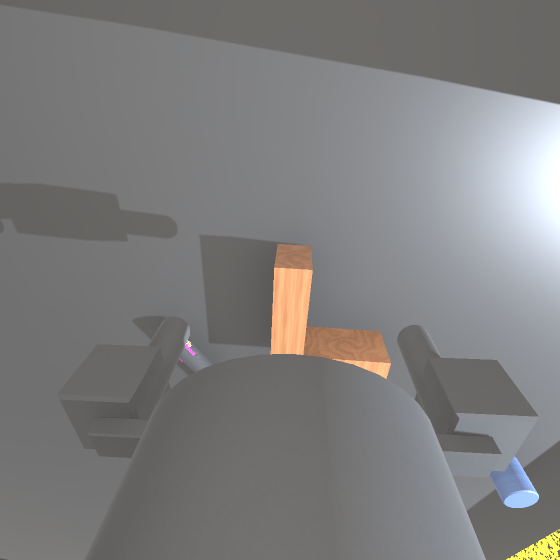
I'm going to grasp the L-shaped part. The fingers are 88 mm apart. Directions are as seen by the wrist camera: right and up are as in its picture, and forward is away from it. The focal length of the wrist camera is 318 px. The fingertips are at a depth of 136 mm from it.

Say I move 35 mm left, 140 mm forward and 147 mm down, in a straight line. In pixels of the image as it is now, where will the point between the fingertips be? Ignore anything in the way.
(245, 475)

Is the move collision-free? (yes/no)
yes
